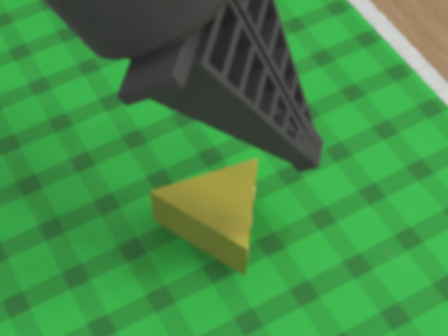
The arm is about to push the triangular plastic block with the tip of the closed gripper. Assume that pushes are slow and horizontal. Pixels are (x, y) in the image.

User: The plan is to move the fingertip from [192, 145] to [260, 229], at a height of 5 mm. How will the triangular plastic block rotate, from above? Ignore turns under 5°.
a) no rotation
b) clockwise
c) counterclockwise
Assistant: b
